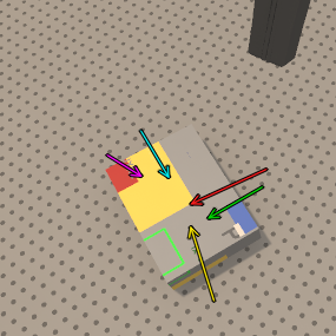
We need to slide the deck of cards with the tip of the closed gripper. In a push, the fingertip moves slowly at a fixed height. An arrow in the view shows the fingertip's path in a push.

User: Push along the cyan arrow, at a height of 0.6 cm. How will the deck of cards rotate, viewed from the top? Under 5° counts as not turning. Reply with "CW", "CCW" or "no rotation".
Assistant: no rotation
